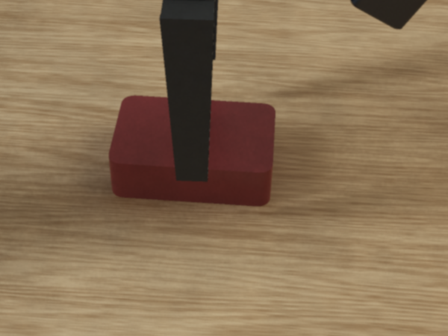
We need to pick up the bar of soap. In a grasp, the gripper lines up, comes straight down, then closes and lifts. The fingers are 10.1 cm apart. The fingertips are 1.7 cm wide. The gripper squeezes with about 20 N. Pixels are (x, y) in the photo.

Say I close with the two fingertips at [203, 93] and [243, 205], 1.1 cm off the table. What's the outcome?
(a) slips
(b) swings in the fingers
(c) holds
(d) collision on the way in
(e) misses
c
